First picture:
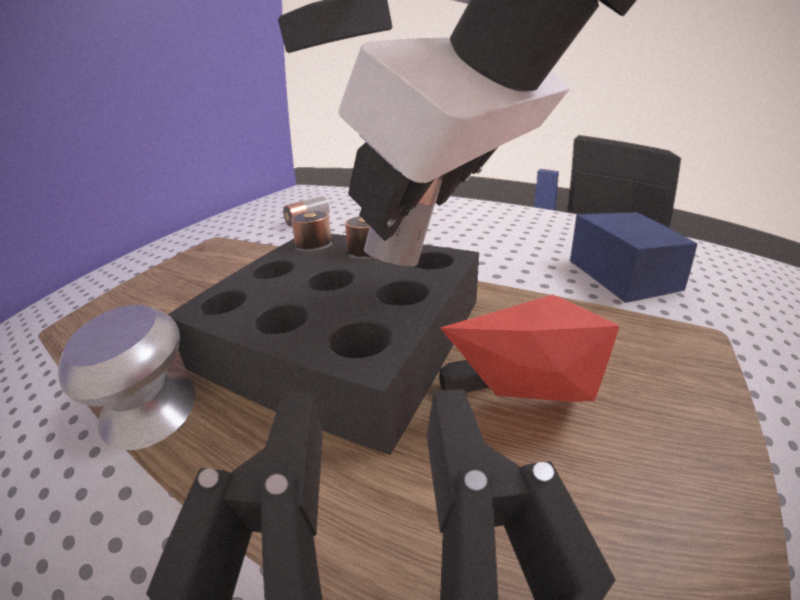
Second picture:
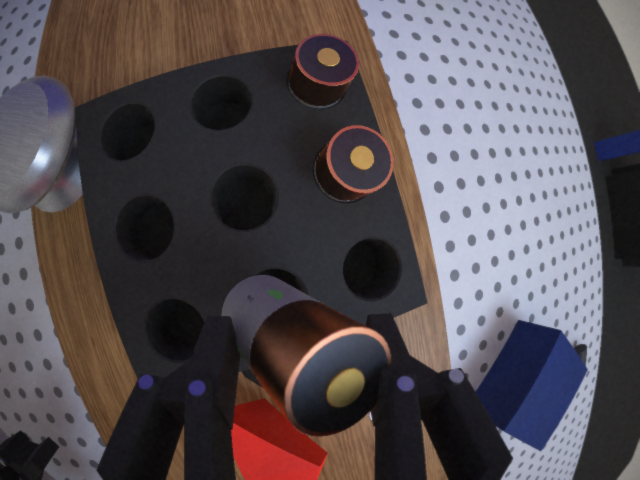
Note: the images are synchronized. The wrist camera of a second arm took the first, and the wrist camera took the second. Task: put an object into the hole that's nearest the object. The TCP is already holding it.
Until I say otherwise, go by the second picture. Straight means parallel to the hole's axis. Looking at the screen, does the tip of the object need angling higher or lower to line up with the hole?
Lower

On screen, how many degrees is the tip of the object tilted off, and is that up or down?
7°, up

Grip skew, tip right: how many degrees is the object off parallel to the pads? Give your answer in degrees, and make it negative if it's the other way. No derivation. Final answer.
-27

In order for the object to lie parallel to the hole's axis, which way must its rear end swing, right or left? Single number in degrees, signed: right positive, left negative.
-18

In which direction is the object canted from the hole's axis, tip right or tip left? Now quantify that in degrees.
18° left

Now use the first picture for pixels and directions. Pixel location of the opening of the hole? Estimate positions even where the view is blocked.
(401, 291)

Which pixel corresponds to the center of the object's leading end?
(390, 256)

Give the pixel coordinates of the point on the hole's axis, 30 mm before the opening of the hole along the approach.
(400, 248)

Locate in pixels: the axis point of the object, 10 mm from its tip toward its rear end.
(395, 240)

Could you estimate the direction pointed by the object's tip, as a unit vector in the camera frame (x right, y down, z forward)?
[-0.27, 0.91, 0.32]

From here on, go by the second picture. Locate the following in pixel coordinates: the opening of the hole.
(274, 301)

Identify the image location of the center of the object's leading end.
(259, 313)

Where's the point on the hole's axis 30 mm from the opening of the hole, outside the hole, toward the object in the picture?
(280, 314)

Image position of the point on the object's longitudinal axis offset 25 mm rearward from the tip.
(284, 335)

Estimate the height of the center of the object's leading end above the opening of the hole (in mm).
27.3

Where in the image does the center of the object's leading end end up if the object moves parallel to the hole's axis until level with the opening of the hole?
(258, 301)

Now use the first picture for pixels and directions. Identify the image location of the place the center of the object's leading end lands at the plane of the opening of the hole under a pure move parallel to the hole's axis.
(392, 296)

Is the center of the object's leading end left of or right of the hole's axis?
left

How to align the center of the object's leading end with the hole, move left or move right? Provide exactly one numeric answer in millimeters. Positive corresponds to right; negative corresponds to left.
+5.8
